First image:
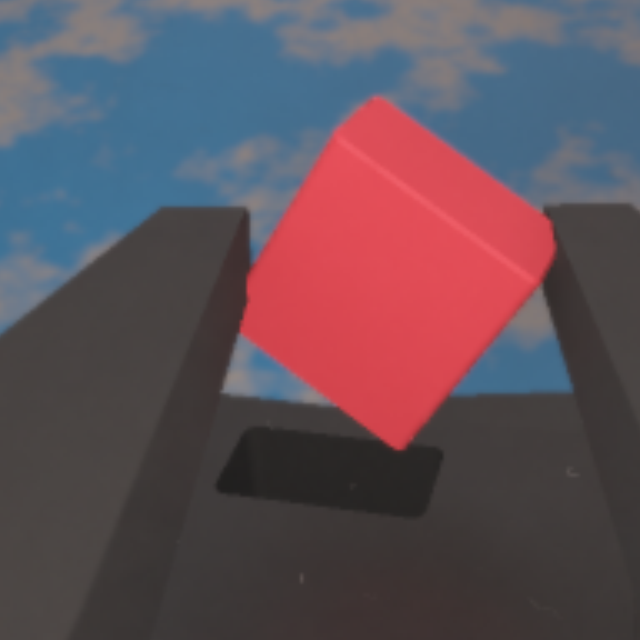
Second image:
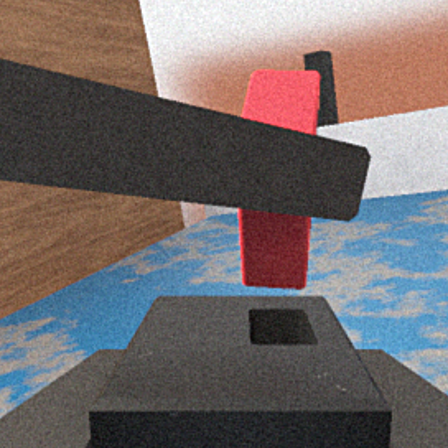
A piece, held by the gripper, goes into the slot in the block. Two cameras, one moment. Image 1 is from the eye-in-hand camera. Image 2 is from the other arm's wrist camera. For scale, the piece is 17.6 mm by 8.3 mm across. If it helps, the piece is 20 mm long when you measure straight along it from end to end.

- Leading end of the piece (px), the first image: (330, 359)
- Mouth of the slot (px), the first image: (330, 469)
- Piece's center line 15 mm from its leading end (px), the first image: (419, 233)
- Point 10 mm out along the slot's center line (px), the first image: (321, 374)
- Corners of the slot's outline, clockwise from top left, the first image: (247, 424), (446, 448), (424, 520), (210, 491)
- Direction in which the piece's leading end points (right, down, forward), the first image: [-0.47, 0.70, 0.54]
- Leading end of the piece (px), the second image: (279, 244)
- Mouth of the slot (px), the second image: (280, 325)
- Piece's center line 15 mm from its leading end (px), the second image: (280, 147)
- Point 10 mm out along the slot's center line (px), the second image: (281, 256)
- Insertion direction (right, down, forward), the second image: [0.00, 0.96, 0.28]
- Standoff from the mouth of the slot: 12 mm
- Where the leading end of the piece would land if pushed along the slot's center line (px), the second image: (277, 326)
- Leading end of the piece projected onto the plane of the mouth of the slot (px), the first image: (340, 474)

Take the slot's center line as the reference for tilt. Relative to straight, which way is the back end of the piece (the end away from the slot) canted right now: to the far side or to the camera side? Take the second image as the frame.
Camera side

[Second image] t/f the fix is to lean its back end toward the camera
false

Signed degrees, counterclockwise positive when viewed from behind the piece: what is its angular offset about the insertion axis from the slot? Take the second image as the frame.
-8

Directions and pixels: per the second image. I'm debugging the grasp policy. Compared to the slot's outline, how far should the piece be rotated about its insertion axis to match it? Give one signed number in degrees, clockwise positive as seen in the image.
-8°

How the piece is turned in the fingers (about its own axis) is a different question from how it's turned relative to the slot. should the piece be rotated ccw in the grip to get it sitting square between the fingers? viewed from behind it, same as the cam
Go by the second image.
yes

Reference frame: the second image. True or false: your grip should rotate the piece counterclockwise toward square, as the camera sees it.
True

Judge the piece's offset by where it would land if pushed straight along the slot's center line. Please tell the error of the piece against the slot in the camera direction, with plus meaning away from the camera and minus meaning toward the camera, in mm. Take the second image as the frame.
-1 mm

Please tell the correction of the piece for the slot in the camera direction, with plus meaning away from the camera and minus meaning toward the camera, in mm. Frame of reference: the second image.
+1 mm

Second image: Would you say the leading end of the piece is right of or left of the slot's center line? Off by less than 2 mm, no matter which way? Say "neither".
neither

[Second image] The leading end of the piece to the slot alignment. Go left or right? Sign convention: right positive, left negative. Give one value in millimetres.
0

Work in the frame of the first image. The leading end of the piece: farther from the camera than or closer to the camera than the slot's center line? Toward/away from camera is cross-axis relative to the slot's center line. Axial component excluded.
Closer

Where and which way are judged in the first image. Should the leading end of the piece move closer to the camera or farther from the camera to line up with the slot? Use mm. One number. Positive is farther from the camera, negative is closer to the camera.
1

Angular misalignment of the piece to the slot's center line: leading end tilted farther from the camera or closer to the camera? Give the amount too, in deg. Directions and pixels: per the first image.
15 degrees farther

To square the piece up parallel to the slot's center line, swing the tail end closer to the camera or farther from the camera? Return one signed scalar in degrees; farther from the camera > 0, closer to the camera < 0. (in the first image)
15

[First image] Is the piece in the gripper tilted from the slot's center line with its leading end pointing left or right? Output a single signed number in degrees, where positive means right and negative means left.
-29

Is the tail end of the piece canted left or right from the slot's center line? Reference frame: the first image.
Right
